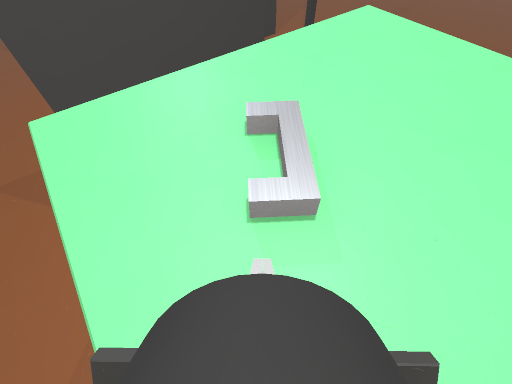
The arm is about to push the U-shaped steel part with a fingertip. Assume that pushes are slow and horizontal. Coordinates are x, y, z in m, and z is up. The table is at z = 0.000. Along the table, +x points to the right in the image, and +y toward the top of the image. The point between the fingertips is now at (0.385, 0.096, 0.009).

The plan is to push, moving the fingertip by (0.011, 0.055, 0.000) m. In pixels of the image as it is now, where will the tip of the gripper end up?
(275, 195)

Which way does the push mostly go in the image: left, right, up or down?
up

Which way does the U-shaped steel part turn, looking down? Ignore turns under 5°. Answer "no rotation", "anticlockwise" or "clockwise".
no rotation
